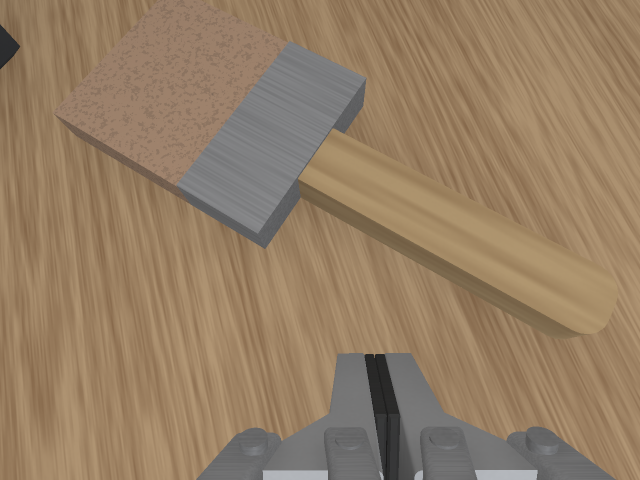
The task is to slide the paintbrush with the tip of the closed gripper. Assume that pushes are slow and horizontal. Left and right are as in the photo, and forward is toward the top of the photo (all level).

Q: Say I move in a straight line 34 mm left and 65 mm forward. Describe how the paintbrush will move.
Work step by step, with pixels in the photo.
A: The push goes from (374, 385) to (246, 143).
In the photo, it goes mostly up.
The center of mass is at (287, 147).
The push's line passes left of the center of mass.
Pushing up, left of the center of mass, turns it clockwise.
Answer: It slides, and turns clockwise by about 15° (seen from above).

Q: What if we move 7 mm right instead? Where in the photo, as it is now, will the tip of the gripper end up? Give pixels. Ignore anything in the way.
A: (403, 385)
